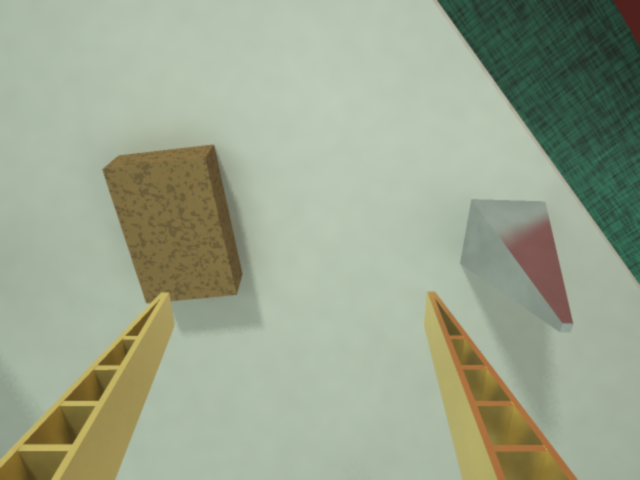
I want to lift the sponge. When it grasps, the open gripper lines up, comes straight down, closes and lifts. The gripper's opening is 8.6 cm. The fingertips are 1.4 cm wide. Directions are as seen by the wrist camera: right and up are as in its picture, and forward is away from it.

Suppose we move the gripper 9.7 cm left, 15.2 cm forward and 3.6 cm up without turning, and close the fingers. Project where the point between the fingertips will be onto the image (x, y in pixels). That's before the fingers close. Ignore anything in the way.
(155, 219)

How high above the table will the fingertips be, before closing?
0.8 cm

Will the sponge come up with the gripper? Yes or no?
No
